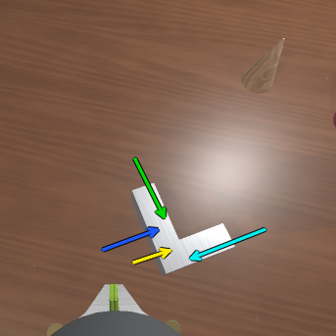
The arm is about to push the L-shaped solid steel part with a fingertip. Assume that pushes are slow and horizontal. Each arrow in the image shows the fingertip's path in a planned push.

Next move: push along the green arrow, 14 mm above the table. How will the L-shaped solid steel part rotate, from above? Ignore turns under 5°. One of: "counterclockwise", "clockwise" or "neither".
neither
